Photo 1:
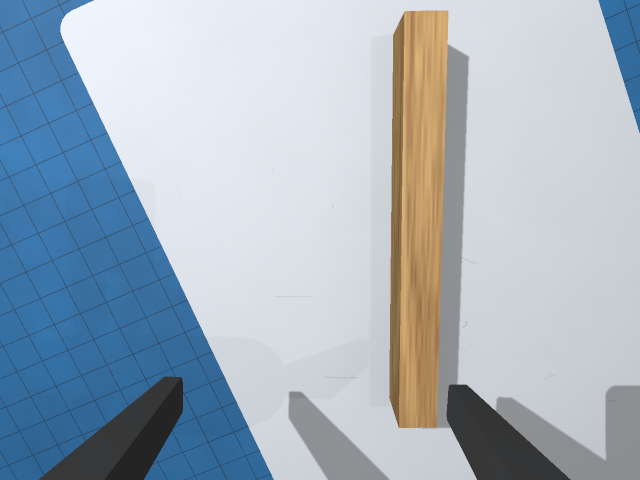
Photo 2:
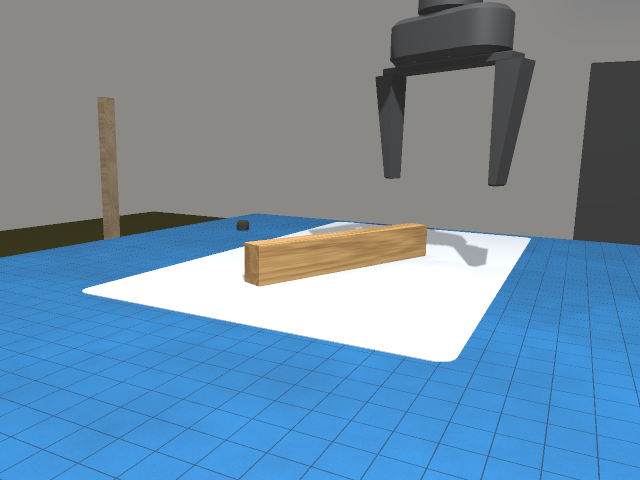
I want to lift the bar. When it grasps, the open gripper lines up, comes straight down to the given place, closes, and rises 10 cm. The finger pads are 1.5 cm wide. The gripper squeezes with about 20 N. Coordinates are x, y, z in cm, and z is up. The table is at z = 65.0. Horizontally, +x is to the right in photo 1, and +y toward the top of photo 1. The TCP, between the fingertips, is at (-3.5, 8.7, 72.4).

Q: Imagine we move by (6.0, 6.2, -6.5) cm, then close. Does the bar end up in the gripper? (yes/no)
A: yes
